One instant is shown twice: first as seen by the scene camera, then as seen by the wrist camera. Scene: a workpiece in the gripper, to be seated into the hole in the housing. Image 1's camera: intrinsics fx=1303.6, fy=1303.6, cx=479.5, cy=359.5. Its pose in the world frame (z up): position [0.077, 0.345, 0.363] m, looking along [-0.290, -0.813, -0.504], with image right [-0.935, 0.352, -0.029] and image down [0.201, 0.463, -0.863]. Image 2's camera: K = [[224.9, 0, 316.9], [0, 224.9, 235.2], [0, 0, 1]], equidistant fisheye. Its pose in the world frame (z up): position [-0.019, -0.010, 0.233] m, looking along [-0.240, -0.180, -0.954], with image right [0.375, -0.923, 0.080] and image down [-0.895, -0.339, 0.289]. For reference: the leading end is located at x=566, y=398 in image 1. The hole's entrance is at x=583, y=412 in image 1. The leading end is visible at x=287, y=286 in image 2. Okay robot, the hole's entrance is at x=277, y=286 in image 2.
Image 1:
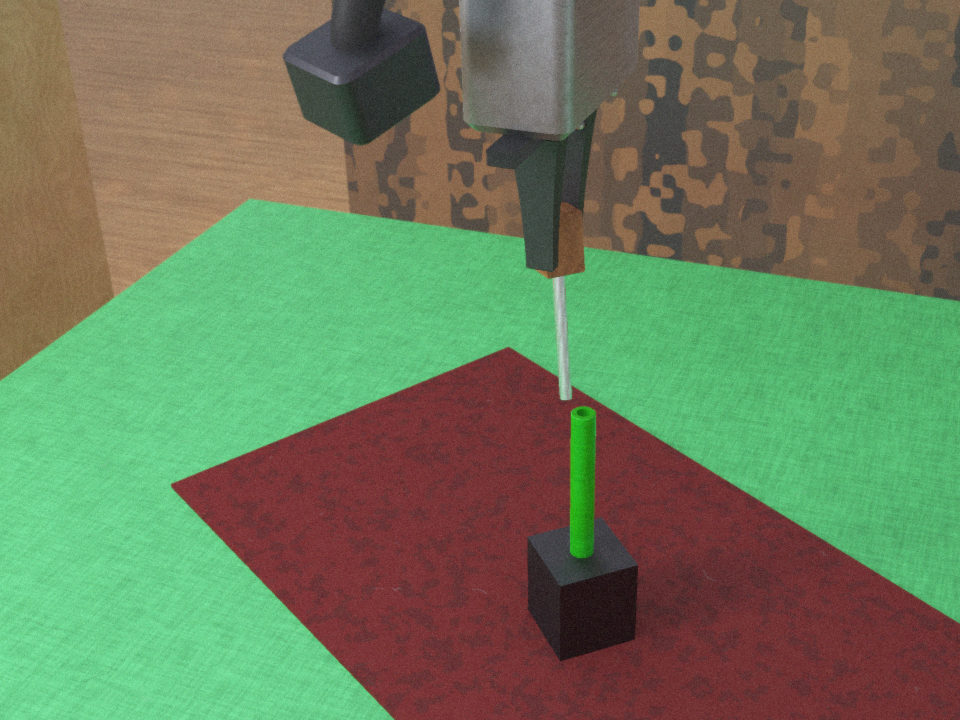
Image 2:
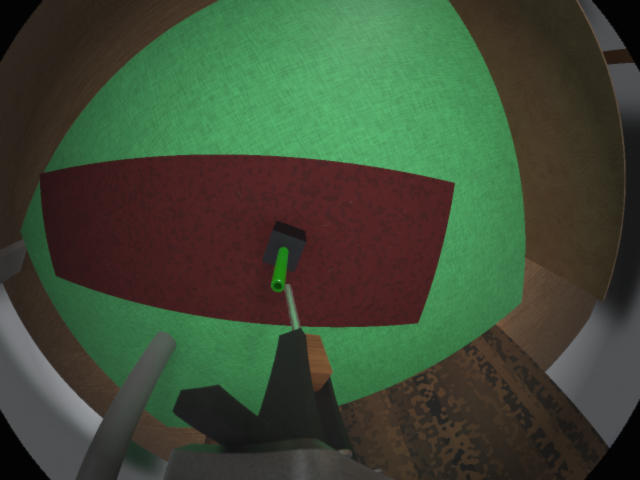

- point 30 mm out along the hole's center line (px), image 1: x=584, y=341
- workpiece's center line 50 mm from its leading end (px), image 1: x=558, y=269
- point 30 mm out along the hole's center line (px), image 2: x=273, y=313
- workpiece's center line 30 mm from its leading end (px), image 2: x=293, y=316
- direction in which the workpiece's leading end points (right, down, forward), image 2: [-0.22, -0.34, 0.91]
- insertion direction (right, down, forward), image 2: [-0.08, -0.29, 0.95]
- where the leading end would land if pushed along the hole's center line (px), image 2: x=287, y=283
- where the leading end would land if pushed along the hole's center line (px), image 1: x=566, y=407
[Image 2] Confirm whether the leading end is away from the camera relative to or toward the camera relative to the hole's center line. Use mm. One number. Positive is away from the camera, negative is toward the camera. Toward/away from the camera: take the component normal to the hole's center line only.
-3.3
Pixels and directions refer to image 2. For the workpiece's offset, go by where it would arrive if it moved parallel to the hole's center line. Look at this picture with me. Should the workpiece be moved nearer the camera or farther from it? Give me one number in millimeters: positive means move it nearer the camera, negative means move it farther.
-3.3 mm
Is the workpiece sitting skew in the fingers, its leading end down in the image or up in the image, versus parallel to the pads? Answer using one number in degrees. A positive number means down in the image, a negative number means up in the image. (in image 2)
-6.6
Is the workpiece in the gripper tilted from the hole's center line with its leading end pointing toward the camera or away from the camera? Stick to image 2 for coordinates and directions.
toward
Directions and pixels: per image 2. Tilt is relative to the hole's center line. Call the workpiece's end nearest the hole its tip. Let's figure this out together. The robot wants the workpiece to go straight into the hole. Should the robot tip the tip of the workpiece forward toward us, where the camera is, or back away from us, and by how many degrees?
Back away from us, 2.2 degrees.
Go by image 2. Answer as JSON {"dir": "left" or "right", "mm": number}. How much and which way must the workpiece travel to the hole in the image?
{"dir": "left", "mm": 6.3}
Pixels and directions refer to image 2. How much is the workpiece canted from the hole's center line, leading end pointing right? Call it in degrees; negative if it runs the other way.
-8.8
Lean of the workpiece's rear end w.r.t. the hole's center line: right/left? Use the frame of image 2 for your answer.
right
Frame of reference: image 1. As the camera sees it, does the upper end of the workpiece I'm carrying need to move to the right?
Yes
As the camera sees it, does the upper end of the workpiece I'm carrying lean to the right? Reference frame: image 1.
No
